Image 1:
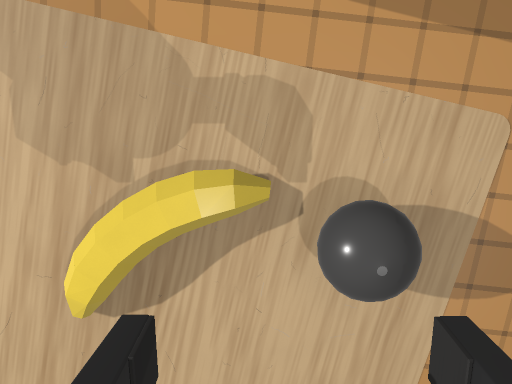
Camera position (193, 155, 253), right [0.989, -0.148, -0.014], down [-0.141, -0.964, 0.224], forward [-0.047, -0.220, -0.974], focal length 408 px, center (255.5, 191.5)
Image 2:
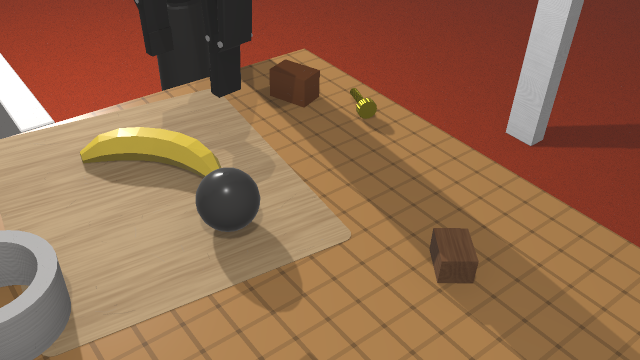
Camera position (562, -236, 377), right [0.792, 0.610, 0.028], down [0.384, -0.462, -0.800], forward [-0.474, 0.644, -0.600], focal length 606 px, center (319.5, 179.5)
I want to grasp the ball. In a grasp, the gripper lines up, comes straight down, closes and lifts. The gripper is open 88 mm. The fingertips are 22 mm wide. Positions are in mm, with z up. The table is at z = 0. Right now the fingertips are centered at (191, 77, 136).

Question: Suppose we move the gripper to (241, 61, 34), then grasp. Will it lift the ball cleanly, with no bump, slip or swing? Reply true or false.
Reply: true
